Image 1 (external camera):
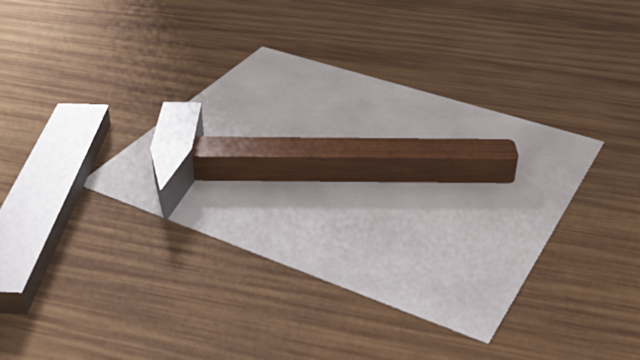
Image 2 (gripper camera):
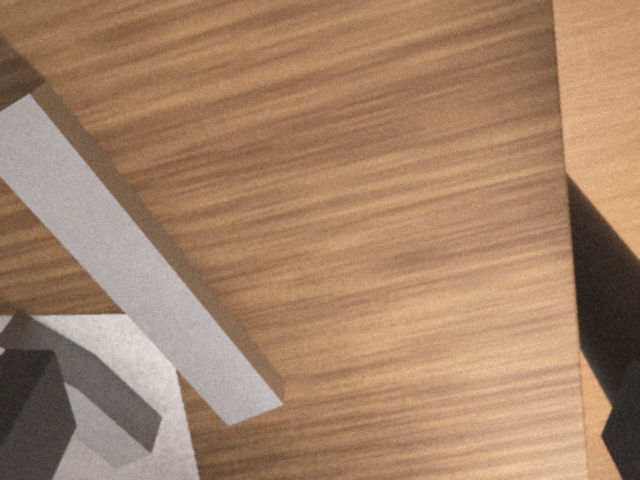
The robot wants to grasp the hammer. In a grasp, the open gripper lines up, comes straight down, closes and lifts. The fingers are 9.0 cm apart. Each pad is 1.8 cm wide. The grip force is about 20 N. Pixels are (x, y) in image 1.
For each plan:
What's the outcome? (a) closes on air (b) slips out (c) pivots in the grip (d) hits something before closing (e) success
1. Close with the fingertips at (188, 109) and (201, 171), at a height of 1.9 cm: e
